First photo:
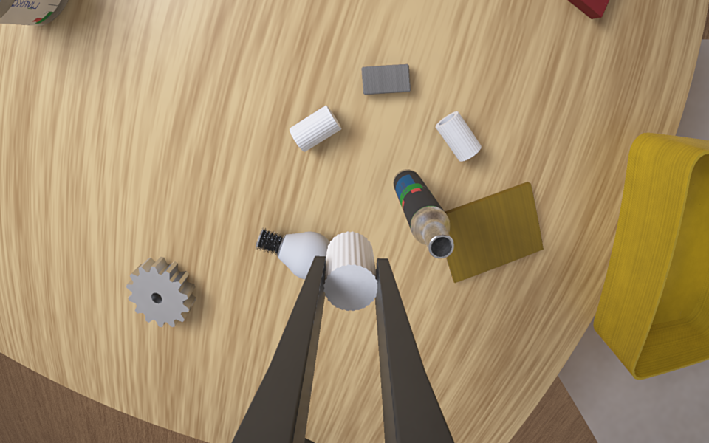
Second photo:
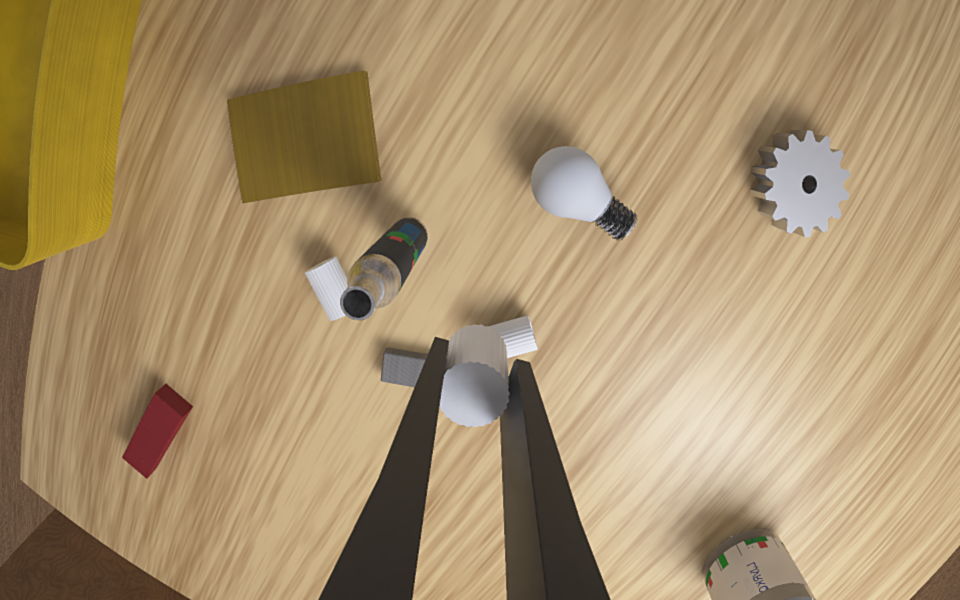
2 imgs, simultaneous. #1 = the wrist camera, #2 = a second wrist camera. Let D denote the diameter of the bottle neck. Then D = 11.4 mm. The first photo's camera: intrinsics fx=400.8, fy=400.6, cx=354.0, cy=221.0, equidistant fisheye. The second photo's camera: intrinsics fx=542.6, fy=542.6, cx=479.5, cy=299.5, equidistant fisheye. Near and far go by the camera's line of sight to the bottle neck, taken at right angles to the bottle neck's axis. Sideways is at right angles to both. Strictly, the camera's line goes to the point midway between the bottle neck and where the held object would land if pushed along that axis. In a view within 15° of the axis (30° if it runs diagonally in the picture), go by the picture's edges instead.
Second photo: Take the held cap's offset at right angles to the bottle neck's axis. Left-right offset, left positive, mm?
-39 mm
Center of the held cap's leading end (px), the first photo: (349, 252)
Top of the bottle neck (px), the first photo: (441, 247)
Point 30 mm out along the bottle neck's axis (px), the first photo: (458, 279)
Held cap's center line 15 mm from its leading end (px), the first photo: (350, 270)
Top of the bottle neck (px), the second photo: (357, 303)
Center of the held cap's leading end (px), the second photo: (476, 353)
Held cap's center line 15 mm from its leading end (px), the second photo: (474, 374)
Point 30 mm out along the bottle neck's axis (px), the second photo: (330, 339)
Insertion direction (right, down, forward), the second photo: [0.02, -0.30, 0.95]
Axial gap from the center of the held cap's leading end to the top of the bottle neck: 10 mm
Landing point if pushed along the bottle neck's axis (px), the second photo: (477, 340)
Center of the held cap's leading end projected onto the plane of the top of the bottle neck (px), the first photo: (349, 242)
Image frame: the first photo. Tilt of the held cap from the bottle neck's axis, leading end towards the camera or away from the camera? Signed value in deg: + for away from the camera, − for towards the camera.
-1
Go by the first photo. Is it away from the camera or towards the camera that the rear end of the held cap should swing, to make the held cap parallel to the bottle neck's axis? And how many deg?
1 degree towards
